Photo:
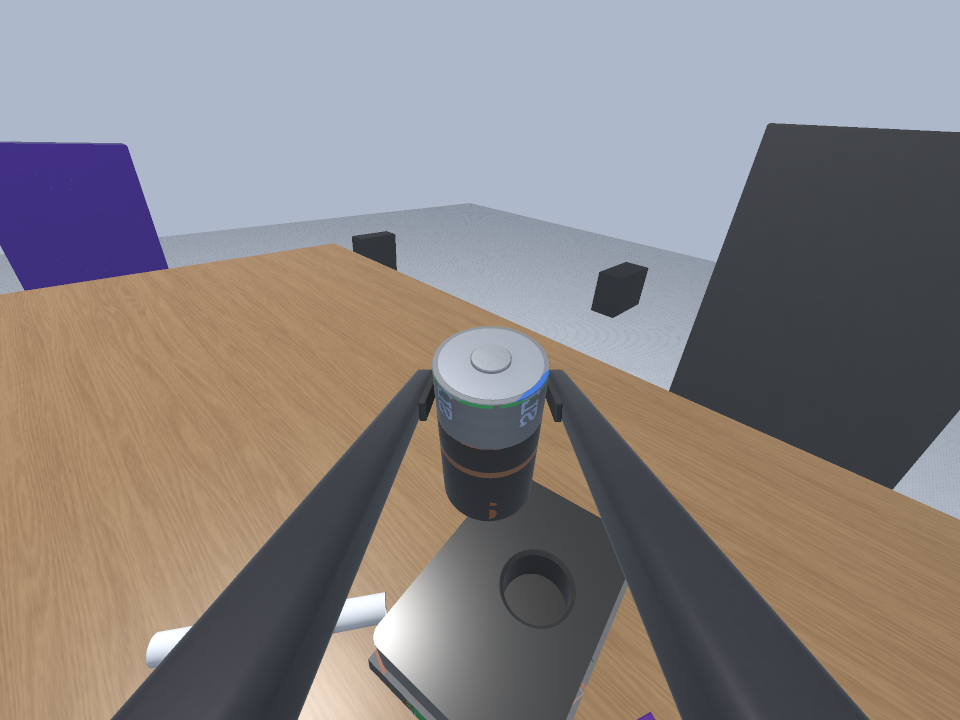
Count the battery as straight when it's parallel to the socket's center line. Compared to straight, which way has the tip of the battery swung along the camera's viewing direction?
Away from the camera

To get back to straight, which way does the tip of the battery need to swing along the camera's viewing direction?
Toward the camera

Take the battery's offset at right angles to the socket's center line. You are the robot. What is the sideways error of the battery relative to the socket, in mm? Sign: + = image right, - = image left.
-25 mm

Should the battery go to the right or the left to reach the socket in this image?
The right

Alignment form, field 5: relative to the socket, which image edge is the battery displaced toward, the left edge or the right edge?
Left edge
